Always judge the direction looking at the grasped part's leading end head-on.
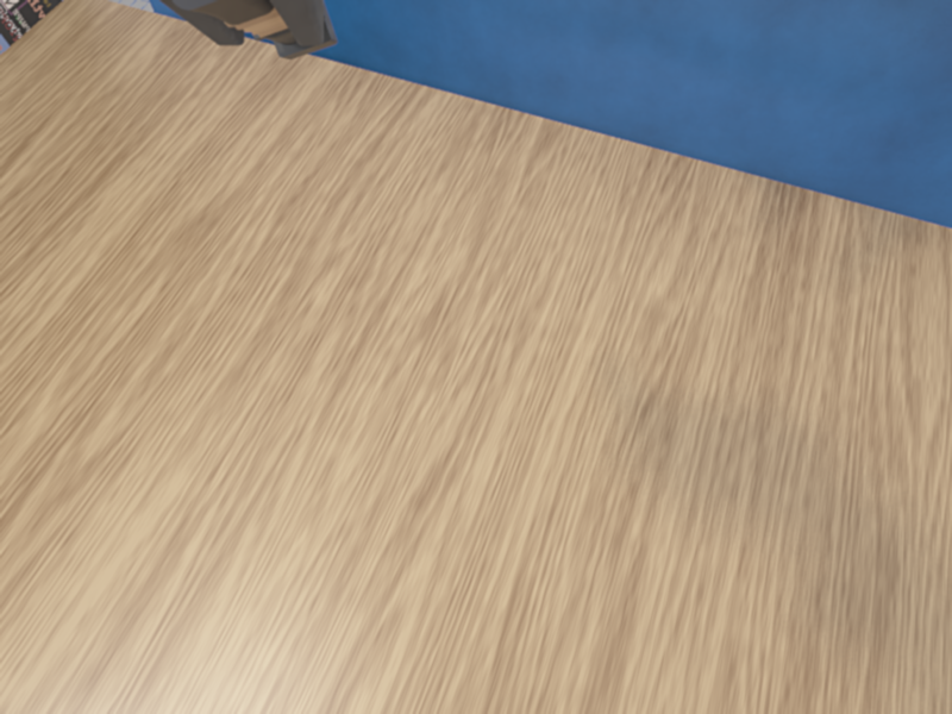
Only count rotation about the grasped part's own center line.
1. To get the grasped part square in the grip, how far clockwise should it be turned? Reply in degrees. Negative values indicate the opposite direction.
-16.6
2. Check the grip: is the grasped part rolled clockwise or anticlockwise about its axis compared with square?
clockwise
